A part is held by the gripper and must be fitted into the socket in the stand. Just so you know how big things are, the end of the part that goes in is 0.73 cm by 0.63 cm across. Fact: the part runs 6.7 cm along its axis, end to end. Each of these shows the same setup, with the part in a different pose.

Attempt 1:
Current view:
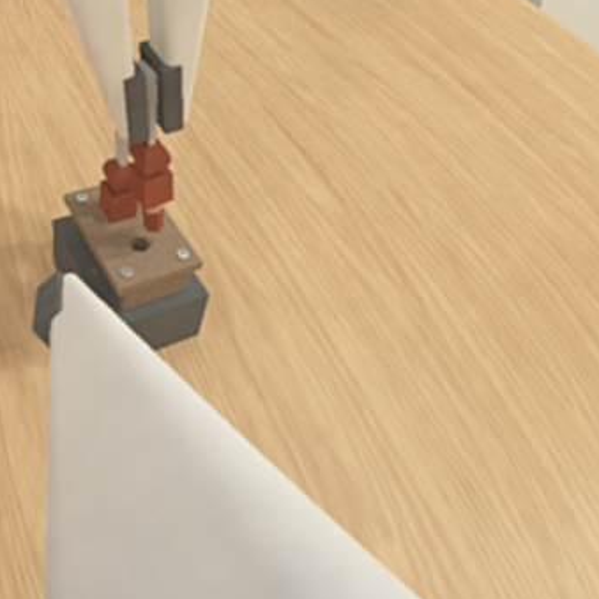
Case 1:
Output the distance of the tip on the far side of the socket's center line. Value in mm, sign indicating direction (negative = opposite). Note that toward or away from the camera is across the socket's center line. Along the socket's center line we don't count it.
2.2
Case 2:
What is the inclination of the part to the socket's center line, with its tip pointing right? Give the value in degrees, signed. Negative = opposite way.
7.2
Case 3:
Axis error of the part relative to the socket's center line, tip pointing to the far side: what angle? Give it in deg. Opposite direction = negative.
3.7
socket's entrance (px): [139, 244]
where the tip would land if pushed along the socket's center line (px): [151, 241]

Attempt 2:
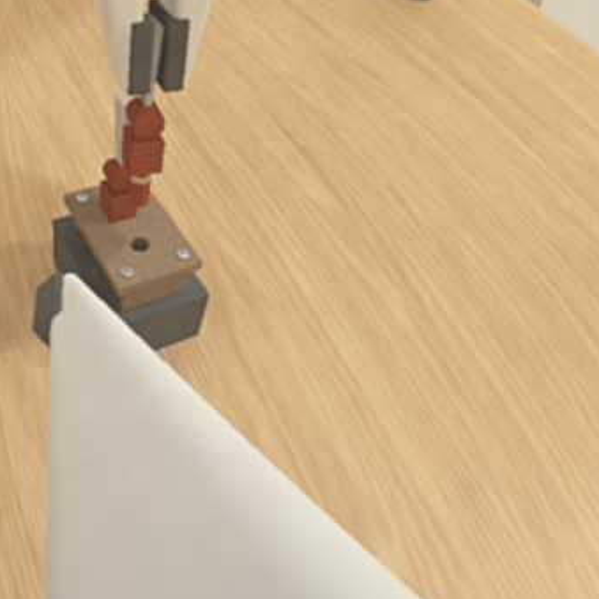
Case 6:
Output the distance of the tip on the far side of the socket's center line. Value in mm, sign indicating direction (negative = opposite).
1.6
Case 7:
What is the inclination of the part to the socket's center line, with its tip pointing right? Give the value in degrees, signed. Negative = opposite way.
0.9
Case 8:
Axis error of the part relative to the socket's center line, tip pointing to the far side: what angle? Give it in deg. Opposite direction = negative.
-2.3
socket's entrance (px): [139, 244]
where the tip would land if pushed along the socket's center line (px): [134, 240]

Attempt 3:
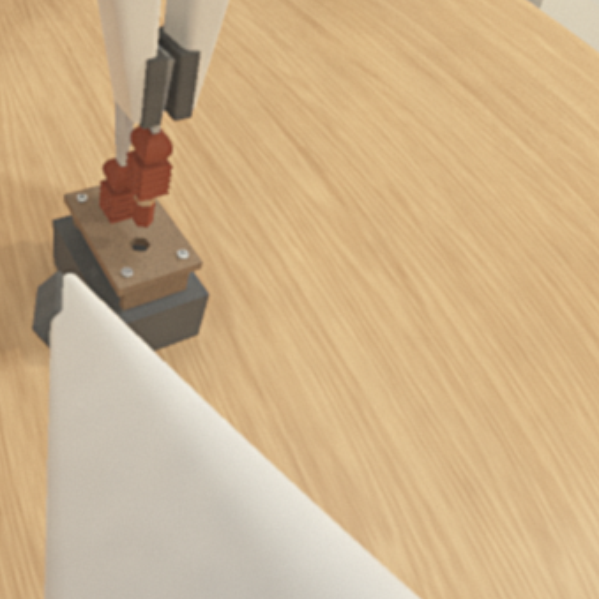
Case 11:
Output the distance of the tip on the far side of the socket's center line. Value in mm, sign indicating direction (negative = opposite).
0.0
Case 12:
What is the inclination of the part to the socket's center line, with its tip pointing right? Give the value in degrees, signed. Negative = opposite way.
0.0
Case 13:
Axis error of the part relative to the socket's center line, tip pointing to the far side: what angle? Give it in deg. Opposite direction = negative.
0.0
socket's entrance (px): [139, 244]
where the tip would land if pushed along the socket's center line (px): [139, 244]

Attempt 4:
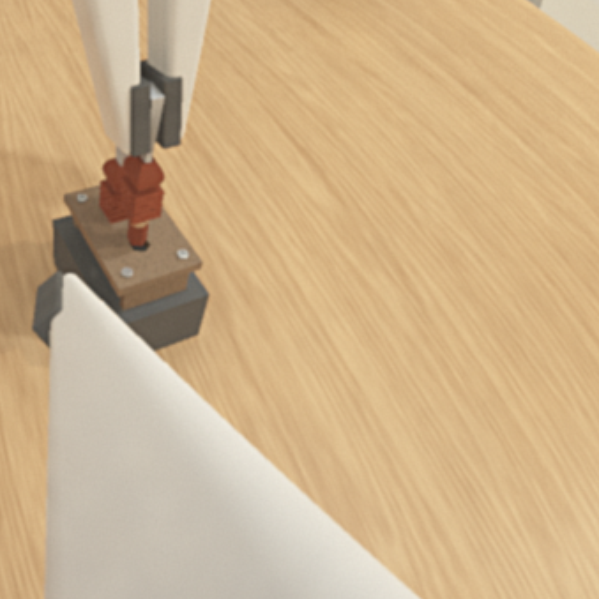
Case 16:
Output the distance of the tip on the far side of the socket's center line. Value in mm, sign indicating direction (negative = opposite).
2.0
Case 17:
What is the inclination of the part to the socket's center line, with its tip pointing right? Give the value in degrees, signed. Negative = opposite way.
0.3
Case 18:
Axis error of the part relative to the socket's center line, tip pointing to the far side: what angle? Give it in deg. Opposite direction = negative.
3.0
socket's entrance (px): [139, 244]
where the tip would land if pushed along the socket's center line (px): [136, 240]

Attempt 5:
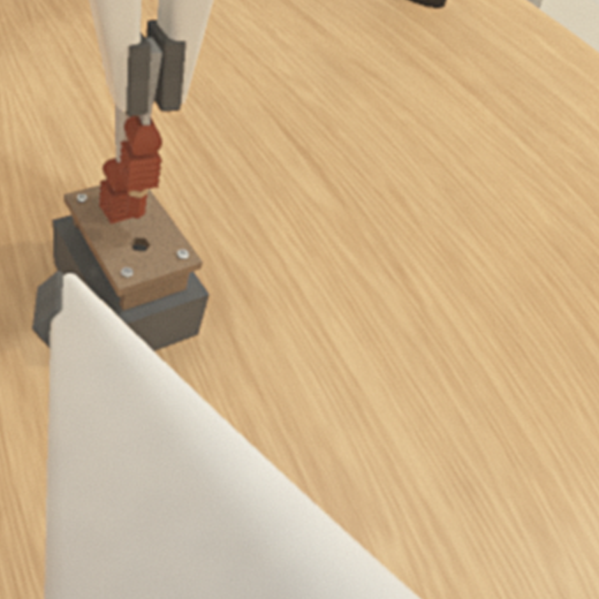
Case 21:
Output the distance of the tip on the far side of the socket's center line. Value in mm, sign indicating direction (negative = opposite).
3.8
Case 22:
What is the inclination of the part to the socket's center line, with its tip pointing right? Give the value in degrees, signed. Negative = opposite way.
0.0
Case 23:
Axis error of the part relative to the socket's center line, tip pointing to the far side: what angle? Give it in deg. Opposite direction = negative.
0.0
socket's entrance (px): [139, 244]
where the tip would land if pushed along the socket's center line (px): [132, 236]

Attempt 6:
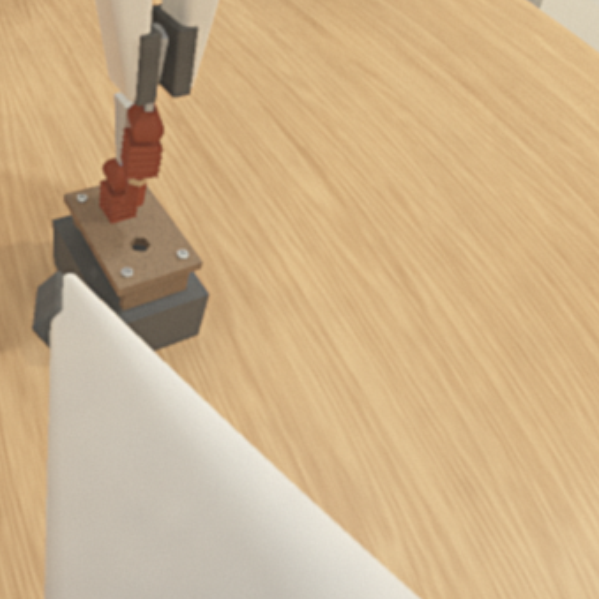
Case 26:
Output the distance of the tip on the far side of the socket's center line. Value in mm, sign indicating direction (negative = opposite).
4.0
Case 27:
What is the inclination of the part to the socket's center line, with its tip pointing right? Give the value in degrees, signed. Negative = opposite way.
-2.2
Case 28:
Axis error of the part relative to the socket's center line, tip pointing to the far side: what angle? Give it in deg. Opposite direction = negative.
0.1
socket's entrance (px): [139, 244]
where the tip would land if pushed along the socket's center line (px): [130, 235]

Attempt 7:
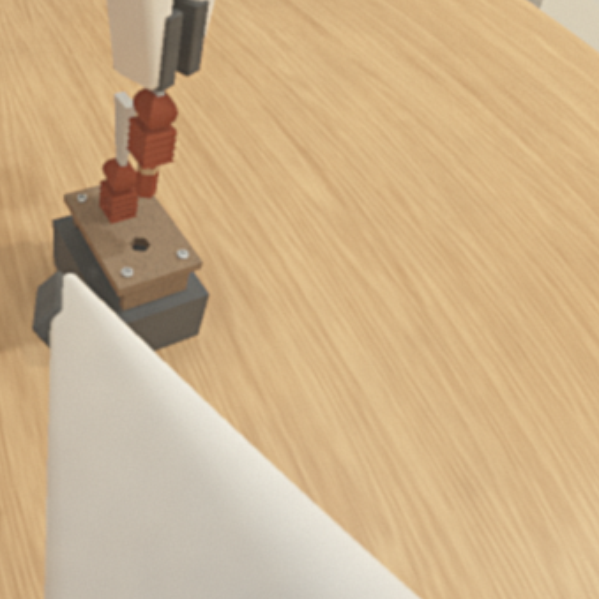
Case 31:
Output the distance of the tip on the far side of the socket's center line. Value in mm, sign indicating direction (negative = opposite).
0.0
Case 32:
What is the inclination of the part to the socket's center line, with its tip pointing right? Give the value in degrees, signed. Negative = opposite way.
-0.2
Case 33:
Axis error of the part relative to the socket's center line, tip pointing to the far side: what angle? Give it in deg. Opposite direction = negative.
0.2
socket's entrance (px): [139, 244]
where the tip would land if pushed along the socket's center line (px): [139, 244]

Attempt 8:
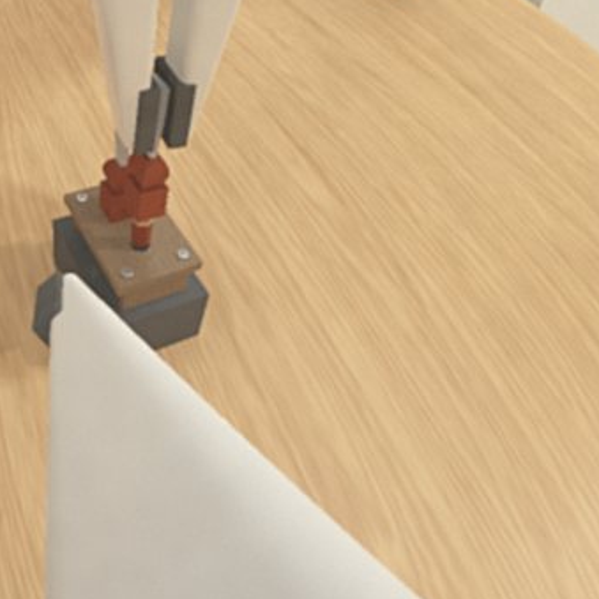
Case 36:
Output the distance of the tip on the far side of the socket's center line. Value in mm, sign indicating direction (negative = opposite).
0.1
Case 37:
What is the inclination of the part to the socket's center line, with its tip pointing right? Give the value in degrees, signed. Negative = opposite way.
0.1
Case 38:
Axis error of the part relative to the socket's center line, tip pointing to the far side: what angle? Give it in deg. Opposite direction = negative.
0.1
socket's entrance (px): [139, 244]
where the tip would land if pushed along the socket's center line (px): [140, 244]
